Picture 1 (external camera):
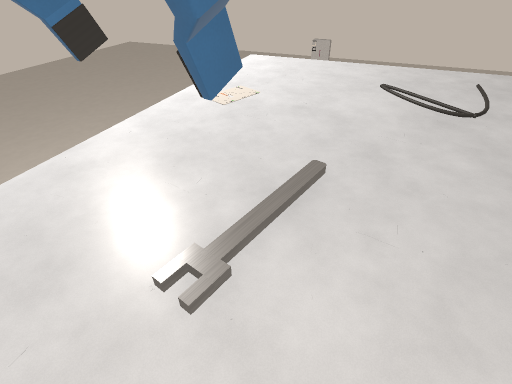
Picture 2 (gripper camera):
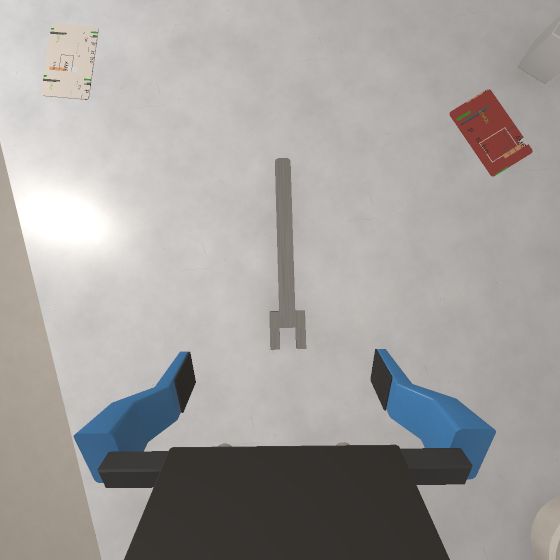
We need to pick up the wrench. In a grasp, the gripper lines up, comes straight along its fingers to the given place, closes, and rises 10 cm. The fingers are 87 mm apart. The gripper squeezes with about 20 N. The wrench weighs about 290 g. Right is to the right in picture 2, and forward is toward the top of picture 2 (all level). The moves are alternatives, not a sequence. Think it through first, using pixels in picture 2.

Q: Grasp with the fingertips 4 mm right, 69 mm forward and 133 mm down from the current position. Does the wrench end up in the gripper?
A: Open fingertips: (244, 260) and (327, 259)
Their height above the table: 9 mm
Way in: clear.
The fingers overlap it by 6 mm from their tips.
Width at the pads: 16 mm
Once gripped, the pads press on it head-on.
Weight: about 290 g
Center of mass: (285, 261)
The pads can hold that.
Answer: Yes

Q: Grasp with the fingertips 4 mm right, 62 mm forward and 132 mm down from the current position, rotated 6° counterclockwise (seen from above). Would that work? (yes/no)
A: Open fingertips: (244, 271) and (327, 262)
Their height above the table: 9 mm
Way in: clear.
The fingers overlap it by 5 mm from their tips.
Width at the pads: 17 mm
Once gripped, the pads press on it about 5° from head-on.
Weight: about 290 g
Center of mass: (285, 261)
The pads can hold that.
Answer: yes

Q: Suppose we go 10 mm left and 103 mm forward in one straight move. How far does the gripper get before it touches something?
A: Path of the gripper's tip: (282, 366) to (262, 158)
Height above the table: 142 mm to 142 mm
Nothing is in the way.
Answer: All the way
